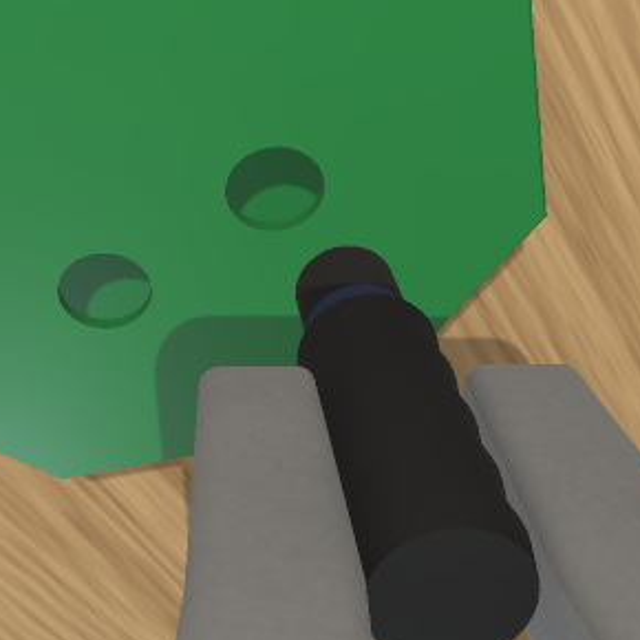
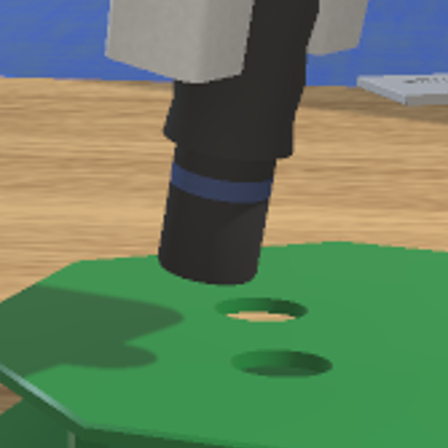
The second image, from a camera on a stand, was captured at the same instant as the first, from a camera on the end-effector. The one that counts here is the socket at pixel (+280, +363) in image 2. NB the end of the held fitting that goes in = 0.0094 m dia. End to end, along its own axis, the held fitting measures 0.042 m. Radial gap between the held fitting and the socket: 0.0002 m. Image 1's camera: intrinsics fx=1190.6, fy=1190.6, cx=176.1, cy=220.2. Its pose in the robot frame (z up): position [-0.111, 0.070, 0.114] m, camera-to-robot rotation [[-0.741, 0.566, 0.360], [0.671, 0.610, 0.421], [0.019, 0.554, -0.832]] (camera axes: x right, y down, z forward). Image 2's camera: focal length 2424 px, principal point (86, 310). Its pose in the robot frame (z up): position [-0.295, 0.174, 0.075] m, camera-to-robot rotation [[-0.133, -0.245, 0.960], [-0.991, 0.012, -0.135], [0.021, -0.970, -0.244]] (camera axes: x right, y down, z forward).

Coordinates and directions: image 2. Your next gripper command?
Tilt the held fitting's tail end 7.4° left and 5.3° away from the camera, pivoting on its tip. Shift the held fitting 7.3 mm right and 2.6 mm away from the camera. Then push it straight in.
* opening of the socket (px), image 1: (274, 189)
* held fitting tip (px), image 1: (344, 288)
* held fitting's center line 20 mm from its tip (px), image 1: (384, 405)
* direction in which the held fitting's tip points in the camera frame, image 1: [-0.03, -0.42, 0.91]
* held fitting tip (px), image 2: (206, 268)
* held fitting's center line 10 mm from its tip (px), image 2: (223, 166)
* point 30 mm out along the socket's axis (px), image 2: (294, 49)
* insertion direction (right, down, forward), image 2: [-0.02, 0.97, 0.24]
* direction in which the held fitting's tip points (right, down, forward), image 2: [-0.14, 0.93, 0.34]
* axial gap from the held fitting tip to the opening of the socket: 9.6 mm
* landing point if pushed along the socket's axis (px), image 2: (203, 367)
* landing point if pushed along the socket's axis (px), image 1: (331, 231)
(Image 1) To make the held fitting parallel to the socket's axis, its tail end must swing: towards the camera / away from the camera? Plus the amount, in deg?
8.6° away
